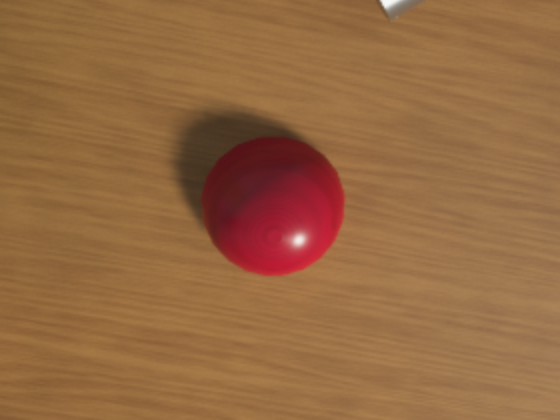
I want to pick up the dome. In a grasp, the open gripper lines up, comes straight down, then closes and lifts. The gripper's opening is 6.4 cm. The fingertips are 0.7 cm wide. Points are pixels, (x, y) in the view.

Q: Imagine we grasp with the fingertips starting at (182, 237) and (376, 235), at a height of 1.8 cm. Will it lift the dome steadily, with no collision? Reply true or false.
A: false
